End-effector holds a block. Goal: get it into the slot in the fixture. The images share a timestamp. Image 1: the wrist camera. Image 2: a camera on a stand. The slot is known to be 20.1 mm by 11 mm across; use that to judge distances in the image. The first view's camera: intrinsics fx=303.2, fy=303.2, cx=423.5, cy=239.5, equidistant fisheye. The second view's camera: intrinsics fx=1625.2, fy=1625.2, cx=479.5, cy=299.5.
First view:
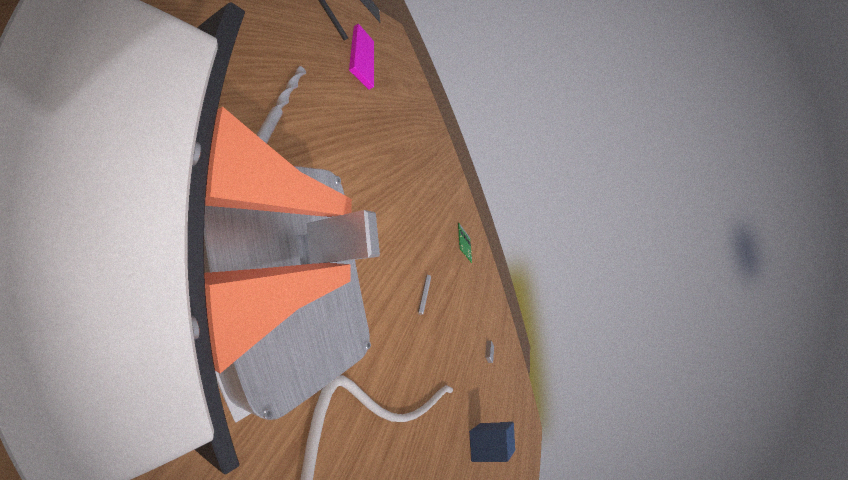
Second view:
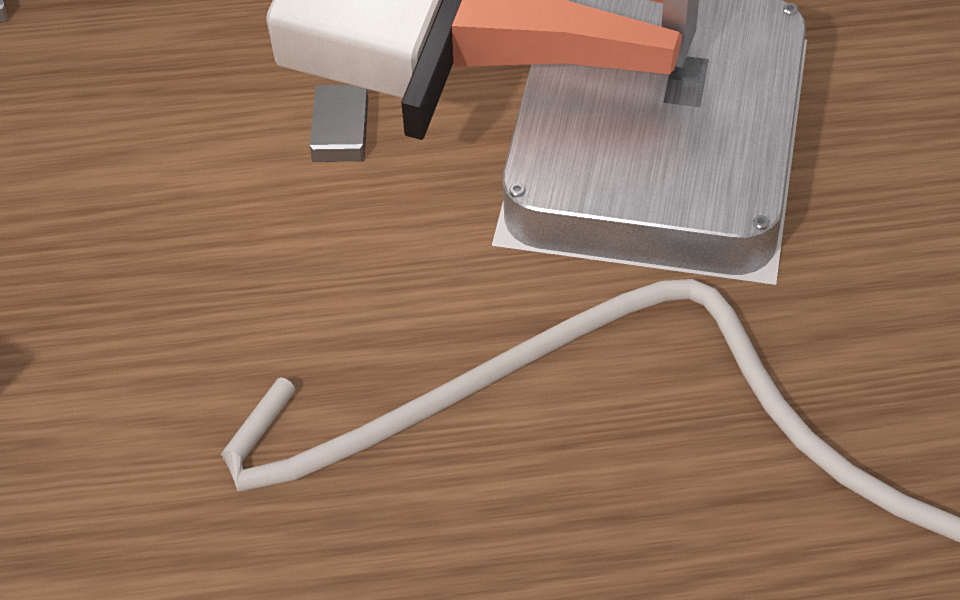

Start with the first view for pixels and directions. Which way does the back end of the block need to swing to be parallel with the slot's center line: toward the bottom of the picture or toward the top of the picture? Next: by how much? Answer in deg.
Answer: 0 degrees
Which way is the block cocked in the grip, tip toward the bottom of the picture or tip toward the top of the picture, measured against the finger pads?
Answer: Down
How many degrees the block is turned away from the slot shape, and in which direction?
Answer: 7° clockwise
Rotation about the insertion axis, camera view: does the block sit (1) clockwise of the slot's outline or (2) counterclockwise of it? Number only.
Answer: 1
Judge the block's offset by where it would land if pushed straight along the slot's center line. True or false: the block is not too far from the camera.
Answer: True
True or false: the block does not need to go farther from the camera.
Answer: False
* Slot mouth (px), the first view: (309, 257)
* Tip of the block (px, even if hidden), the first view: (312, 243)
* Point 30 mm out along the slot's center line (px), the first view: (365, 249)
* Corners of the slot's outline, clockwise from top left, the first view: (295, 235), (313, 233), (321, 278), (304, 283)
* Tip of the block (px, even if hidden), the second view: (677, 48)
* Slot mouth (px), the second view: (686, 80)
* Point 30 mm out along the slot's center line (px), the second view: (692, 6)
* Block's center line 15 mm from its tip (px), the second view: (680, 11)
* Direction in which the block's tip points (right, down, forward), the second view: [0.04, 0.59, 0.80]
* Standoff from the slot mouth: 7 mm
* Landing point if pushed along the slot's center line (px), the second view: (676, 66)
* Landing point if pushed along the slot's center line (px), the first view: (300, 246)
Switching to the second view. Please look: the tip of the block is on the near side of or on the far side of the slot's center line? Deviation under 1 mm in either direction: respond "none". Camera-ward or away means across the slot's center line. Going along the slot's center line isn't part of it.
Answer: Far side
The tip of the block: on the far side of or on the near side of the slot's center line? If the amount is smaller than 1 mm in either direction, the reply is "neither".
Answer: Far side
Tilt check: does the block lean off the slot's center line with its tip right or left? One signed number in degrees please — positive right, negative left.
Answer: 0
